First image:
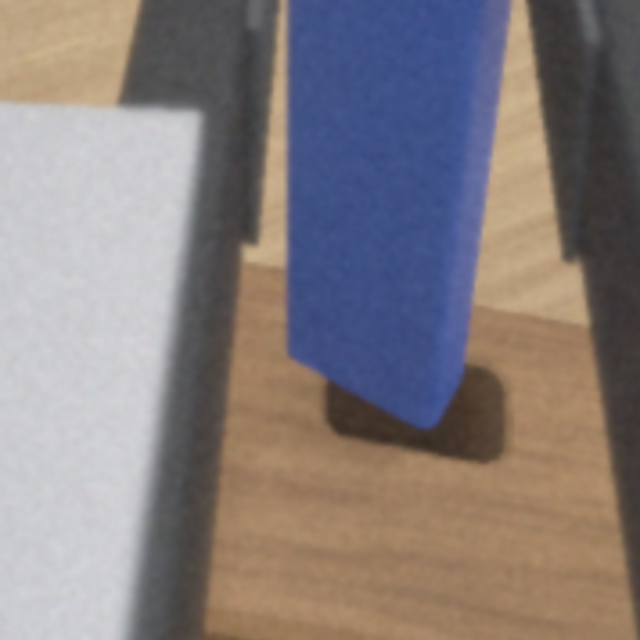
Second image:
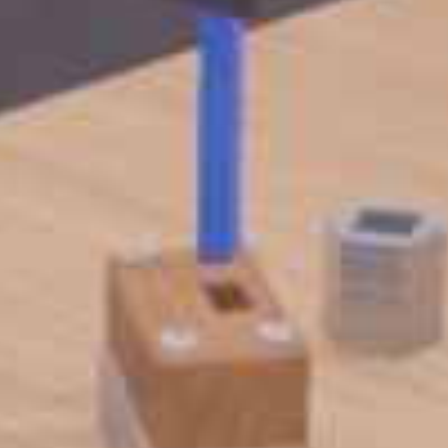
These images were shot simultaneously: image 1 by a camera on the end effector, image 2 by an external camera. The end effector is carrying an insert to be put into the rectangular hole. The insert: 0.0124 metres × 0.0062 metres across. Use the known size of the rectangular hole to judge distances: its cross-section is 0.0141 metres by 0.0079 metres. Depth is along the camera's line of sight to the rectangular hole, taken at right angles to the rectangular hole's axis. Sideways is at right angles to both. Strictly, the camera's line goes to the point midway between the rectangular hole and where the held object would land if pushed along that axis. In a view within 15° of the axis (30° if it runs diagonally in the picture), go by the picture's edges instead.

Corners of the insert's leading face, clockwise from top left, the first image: (322, 299), (460, 371), (427, 430), (287, 353)
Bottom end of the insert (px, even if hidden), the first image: (373, 362)

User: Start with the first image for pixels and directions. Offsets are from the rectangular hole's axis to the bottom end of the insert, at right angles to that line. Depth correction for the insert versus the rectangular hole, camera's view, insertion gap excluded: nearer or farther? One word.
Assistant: farther

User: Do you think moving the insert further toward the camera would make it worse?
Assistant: Yes
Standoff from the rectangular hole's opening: 5.9 mm
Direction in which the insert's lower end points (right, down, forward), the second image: [0.04, 0.96, 0.27]

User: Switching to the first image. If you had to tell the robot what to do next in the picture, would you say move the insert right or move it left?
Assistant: I'd say move it right.

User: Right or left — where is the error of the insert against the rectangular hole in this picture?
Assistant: Left

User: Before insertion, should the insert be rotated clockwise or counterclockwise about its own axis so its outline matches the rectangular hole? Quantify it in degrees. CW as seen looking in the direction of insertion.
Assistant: Counterclockwise, 26 degrees
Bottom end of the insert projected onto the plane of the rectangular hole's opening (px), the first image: (355, 397)
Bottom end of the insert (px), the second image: (220, 258)
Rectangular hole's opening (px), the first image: (417, 399)
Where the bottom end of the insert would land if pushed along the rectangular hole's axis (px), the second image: (219, 286)

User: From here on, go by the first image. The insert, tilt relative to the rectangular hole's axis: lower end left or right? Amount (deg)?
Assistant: Right, 12 degrees

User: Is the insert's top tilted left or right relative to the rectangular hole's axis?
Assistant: Left
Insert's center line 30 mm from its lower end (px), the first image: (389, 120)
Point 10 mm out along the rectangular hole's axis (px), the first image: (452, 339)
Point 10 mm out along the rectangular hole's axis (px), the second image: (229, 248)
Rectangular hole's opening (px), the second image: (228, 296)
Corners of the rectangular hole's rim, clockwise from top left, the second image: (201, 283), (241, 280), (257, 309), (216, 312)

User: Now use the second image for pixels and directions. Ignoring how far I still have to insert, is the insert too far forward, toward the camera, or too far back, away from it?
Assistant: It's too far back.

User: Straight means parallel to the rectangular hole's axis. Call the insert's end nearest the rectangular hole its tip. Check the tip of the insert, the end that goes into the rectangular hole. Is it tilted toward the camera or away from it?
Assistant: Toward the camera

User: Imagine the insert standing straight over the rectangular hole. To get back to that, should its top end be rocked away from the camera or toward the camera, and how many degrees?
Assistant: Toward the camera, 12 degrees.
